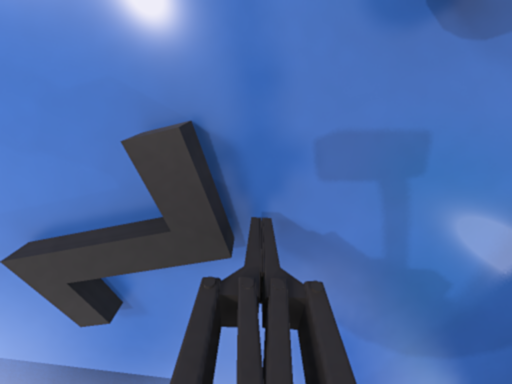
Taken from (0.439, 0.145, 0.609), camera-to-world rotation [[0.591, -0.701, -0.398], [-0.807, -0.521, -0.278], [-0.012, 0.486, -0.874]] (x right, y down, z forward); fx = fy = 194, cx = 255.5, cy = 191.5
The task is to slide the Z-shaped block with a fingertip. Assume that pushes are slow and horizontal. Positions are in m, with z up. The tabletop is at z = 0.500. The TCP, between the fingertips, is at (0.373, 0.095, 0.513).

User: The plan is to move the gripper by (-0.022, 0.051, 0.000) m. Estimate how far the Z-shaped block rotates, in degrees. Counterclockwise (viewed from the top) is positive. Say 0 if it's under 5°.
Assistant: 9

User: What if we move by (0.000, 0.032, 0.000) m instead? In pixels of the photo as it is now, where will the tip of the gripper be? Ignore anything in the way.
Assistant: (217, 207)

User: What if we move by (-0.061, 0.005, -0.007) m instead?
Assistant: (208, 271)
